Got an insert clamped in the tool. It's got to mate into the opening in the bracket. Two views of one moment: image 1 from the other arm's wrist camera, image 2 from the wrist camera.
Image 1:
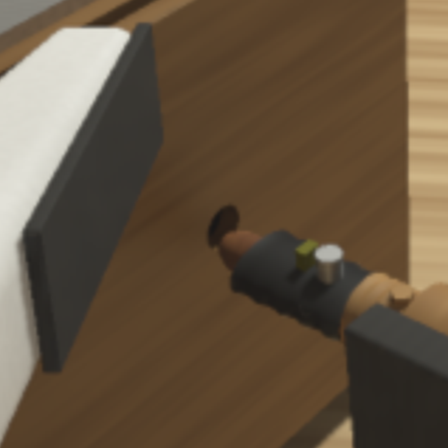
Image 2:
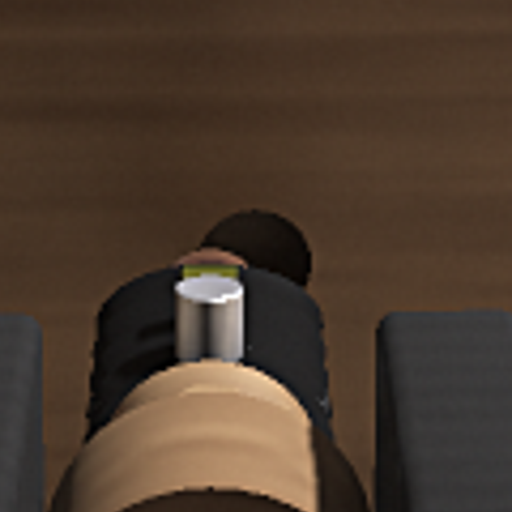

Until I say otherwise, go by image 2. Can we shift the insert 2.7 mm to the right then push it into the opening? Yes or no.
Yes. It's already straight, so go ahead.
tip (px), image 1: (228, 245)
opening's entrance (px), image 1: (223, 227)
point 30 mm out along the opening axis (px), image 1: (394, 305)
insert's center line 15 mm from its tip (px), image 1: (310, 285)
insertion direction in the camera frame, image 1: [-0.84, -0.32, 0.44]
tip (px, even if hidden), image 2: (209, 287)
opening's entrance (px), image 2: (253, 264)
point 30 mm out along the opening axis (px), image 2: (283, 489)
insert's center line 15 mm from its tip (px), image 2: (209, 388)
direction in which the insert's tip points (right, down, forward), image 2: [-0.05, -0.21, 0.98]
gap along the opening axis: 3.4 mm
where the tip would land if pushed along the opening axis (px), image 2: (207, 265)
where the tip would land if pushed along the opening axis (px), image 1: (210, 237)
